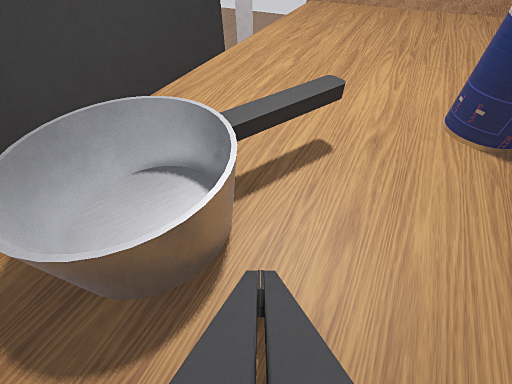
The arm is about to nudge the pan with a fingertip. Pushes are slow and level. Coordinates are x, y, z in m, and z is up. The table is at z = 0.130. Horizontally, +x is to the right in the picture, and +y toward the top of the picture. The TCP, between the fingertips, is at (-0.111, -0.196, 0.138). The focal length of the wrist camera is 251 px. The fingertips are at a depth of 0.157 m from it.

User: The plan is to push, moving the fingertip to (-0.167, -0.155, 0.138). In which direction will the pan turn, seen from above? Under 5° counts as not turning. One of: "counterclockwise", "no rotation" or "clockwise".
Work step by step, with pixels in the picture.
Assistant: The push goes from (260, 281) to (183, 228).
In the picture, it goes mostly left.
The center of mass is at (152, 193). Projected to the push's height, it's at (159, 208).
The push's line passes through the center of mass.
Pushing left, through the center of mass, slides it with almost no turn.
Answer: no rotation

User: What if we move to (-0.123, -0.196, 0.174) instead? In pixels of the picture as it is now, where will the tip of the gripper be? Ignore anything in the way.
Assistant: (237, 252)

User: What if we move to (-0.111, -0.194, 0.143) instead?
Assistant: (260, 274)
